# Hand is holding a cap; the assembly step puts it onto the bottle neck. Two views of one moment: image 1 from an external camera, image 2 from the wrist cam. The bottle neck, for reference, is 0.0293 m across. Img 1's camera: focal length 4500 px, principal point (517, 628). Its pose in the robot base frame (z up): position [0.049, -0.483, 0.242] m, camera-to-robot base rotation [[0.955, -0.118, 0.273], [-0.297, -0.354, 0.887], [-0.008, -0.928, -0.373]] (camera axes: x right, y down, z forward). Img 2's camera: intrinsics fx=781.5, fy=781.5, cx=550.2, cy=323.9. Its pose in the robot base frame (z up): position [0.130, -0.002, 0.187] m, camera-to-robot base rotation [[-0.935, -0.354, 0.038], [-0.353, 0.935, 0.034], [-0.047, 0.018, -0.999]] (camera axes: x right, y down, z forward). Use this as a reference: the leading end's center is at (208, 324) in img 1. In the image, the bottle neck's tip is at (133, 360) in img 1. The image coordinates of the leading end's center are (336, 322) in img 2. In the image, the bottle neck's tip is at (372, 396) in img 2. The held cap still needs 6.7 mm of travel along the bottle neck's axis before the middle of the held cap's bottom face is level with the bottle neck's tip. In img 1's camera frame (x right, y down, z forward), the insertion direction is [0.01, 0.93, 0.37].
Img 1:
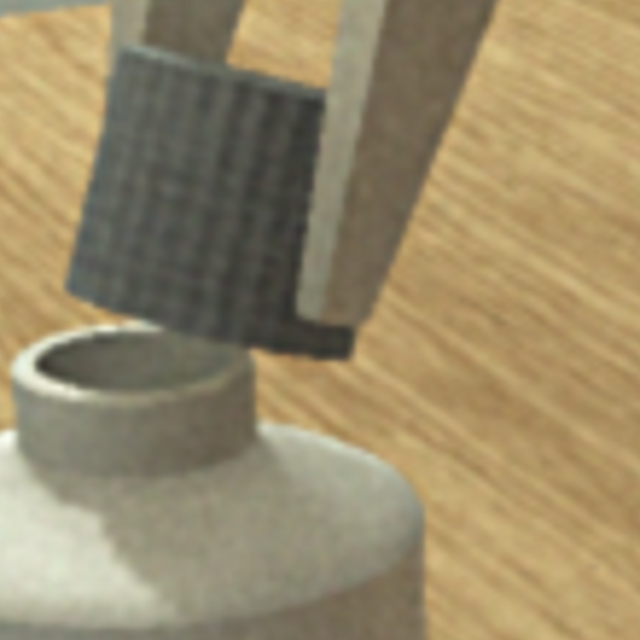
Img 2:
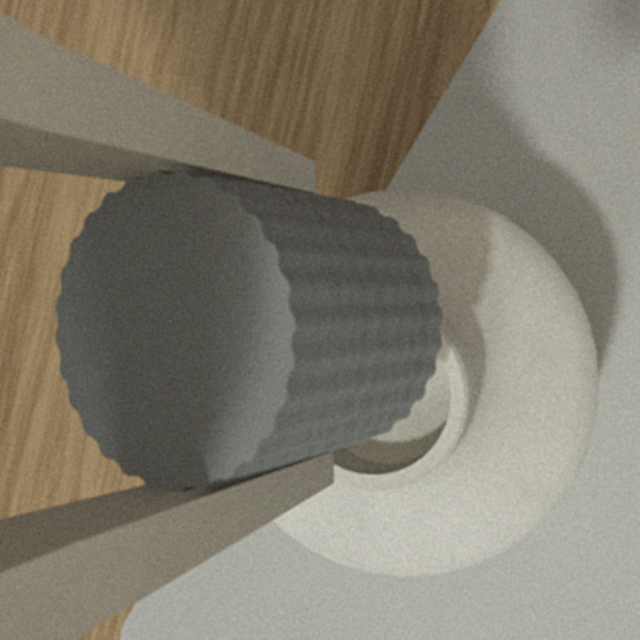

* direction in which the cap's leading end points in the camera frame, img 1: [-0.24, 0.96, 0.15]
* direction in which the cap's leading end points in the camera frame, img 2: [0.37, -0.04, 0.93]
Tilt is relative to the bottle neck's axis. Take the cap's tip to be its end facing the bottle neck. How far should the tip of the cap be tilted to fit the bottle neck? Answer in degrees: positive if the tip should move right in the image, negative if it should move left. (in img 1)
+15°
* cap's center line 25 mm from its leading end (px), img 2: (198, 329)
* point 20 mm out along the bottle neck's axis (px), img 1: (127, 199)
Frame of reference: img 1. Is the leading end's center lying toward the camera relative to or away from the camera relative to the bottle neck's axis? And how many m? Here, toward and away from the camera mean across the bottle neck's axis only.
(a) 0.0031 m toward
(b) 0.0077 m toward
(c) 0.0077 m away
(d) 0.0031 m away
b
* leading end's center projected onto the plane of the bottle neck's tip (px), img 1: (209, 378)
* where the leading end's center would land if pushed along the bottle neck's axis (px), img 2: (350, 321)
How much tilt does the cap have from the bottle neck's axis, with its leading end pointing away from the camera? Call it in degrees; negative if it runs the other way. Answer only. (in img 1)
-12
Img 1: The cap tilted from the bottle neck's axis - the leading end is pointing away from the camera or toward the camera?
toward
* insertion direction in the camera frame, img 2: [0.05, -0.02, 1.00]
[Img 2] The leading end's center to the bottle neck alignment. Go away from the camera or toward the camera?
toward
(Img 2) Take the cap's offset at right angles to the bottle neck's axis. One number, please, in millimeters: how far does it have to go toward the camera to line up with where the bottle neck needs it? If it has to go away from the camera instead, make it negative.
+0.8 mm
